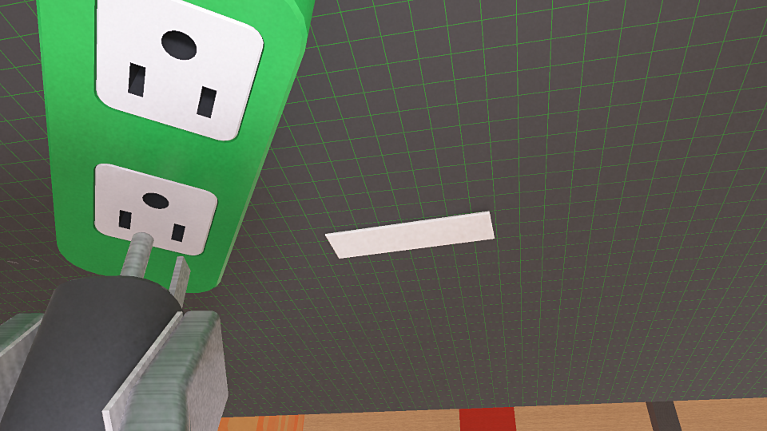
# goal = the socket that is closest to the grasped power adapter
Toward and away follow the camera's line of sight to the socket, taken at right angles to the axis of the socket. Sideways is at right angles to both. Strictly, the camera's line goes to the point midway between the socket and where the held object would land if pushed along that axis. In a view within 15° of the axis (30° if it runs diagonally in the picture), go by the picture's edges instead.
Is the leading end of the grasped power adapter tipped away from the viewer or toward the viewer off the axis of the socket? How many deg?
3.0° away
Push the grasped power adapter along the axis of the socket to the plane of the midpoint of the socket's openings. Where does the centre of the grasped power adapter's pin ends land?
(159, 230)
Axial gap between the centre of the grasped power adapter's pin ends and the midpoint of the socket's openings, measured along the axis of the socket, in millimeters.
6 mm
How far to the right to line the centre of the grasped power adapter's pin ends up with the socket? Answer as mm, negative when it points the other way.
-3
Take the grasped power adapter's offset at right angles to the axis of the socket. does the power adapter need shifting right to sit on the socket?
no
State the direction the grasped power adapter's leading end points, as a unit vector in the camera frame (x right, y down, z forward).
[-0.03, -0.77, 0.64]
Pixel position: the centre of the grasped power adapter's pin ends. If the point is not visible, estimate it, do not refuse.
(152, 251)
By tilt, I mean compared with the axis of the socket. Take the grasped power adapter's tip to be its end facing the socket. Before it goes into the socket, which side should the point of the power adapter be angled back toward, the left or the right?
It should be angled back toward the right.
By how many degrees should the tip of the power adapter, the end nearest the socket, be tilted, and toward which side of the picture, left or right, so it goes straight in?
2.7° to the right
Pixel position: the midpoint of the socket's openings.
(153, 215)
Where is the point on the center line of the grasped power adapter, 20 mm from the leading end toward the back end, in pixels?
(131, 325)
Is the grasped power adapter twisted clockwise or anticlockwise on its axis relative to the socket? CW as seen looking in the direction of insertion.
anticlockwise
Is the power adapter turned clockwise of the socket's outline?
No.
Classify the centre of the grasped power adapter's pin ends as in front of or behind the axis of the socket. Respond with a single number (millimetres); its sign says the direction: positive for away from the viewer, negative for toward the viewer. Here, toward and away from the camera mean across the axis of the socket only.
6
